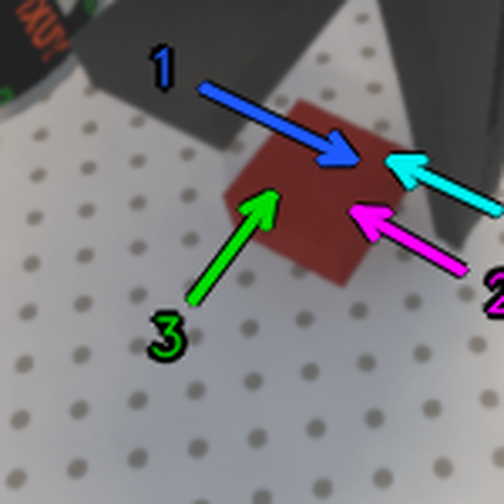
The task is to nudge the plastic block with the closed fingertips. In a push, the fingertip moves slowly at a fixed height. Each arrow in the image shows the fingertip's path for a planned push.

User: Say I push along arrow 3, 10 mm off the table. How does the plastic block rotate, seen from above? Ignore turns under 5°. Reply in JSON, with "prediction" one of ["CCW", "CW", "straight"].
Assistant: {"prediction": "CW"}

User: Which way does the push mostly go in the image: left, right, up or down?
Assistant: up
